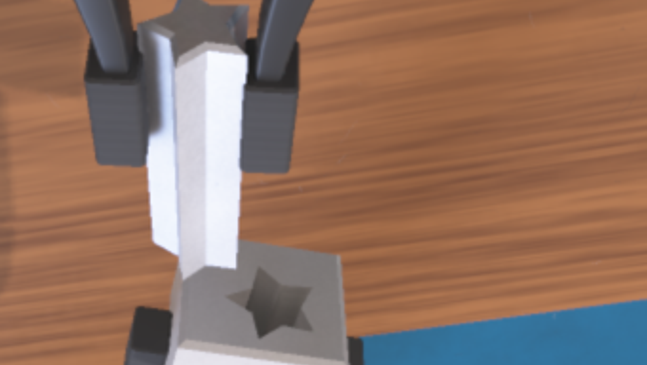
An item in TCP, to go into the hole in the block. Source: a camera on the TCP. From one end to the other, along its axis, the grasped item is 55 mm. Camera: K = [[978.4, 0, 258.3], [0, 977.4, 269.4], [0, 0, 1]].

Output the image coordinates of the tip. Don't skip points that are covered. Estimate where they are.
(199, 246)
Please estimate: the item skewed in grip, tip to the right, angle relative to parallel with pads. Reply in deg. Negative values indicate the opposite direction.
0
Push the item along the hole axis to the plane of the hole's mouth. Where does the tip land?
(187, 292)
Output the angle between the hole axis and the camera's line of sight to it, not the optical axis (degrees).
42
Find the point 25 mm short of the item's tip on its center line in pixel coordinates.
(199, 160)
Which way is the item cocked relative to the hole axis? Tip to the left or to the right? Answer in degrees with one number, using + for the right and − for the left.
7
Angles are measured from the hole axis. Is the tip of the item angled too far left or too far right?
Too far right
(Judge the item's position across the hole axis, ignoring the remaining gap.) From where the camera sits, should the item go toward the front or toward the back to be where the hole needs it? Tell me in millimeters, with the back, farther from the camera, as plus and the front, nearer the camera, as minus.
+3.9 mm
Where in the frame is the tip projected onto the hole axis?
(290, 259)
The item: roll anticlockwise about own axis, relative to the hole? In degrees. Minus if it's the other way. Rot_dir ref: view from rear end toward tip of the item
0
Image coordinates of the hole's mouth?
(273, 303)
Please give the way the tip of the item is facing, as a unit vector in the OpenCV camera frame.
[-0.05, 0.53, 0.85]
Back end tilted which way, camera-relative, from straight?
Toward the camera.
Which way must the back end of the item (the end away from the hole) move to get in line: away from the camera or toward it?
Away from the camera
